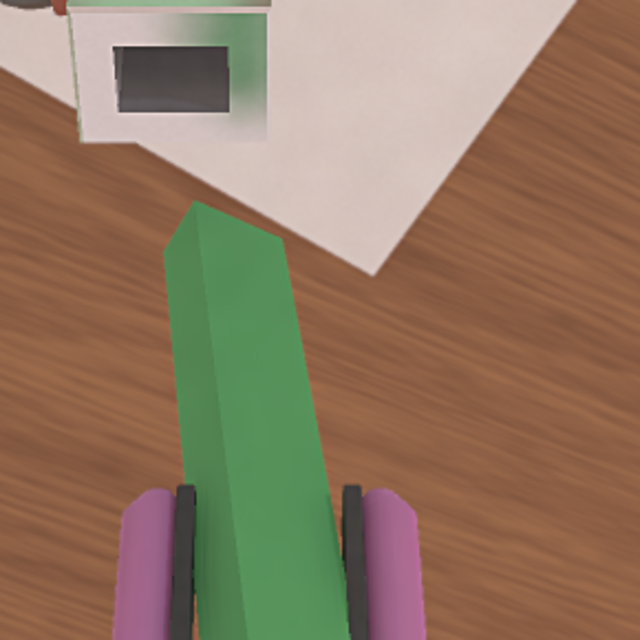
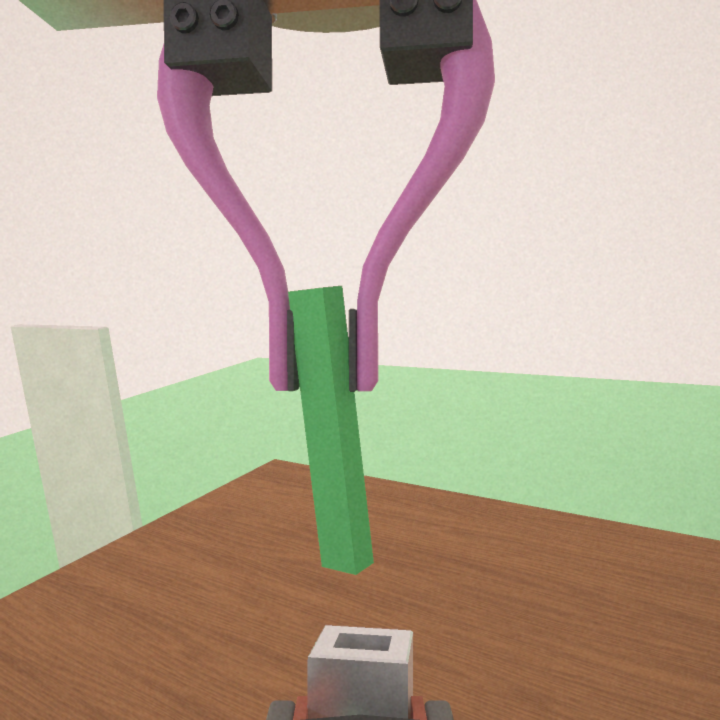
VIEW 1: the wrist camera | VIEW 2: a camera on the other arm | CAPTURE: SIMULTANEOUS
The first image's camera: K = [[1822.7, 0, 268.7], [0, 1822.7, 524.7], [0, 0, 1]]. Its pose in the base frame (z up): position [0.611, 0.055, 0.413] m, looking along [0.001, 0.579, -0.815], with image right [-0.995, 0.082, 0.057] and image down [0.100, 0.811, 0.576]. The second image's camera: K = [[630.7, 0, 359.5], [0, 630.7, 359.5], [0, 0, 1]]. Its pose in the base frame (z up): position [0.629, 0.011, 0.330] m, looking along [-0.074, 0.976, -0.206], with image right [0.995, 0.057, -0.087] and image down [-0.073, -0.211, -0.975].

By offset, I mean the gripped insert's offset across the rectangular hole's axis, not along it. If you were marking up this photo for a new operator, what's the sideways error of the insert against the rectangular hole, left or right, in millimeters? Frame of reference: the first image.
Right, 5.2 mm

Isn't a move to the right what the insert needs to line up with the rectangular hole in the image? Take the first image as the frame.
No

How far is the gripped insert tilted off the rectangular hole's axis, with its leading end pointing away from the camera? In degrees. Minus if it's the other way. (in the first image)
10

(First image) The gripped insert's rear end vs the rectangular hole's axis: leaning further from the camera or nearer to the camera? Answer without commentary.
nearer

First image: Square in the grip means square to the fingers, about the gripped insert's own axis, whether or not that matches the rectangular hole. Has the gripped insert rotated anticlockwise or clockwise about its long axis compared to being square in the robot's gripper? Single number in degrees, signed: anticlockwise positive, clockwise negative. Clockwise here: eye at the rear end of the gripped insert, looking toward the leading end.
-30

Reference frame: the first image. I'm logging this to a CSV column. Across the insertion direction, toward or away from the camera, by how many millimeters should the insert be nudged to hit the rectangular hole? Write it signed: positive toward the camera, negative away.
9.3

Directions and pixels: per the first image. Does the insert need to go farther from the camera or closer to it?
Closer to the camera, by 9.3 mm.

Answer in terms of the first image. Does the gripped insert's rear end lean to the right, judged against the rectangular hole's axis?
yes

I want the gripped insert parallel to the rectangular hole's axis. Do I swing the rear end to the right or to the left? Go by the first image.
left

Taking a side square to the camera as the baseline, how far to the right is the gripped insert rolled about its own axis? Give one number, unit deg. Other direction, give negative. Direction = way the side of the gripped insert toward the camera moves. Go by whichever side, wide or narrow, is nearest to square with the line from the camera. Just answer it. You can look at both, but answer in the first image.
35

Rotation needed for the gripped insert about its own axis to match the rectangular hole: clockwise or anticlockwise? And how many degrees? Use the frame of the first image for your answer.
anticlockwise, 30°
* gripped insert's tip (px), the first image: [222, 245]
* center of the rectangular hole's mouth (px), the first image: [172, 79]
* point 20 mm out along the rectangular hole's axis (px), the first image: [164, 225]
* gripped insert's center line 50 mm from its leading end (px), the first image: [275, 618]
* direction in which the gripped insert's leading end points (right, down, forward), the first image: [-0.09, -0.65, 0.76]
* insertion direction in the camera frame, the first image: [0.00, -0.77, 0.63]
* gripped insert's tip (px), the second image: [347, 564]
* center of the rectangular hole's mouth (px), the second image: [363, 641]
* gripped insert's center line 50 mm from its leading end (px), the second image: [319, 327]
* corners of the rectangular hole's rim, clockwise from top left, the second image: [339, 632], [391, 636], [388, 651], [332, 647]
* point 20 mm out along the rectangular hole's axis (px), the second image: [363, 536]
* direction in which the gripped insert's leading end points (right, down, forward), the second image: [0.11, 0.99, 0.11]
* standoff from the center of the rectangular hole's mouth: 11.8 mm
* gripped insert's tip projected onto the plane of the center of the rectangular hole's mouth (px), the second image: [347, 622]
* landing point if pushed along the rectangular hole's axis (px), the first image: [224, 162]
